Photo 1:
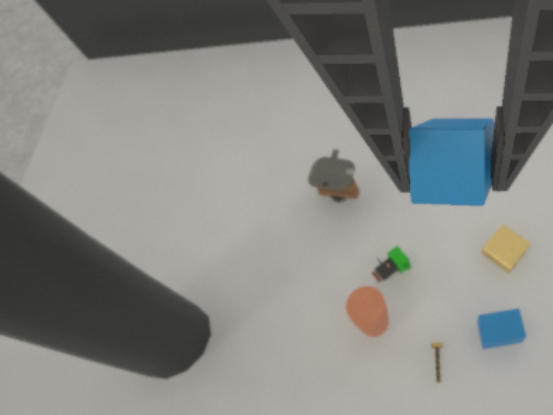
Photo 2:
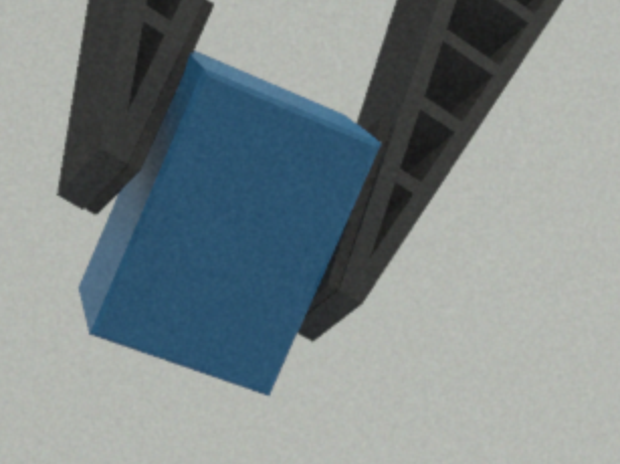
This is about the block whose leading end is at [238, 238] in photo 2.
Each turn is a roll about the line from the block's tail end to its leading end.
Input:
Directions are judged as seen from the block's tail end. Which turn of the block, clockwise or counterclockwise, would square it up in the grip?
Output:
Counterclockwise

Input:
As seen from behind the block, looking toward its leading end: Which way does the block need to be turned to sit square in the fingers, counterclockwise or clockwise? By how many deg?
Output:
Counterclockwise, 10 degrees

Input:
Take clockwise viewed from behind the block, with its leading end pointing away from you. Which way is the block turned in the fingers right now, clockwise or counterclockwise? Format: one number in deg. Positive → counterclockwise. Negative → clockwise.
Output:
-10
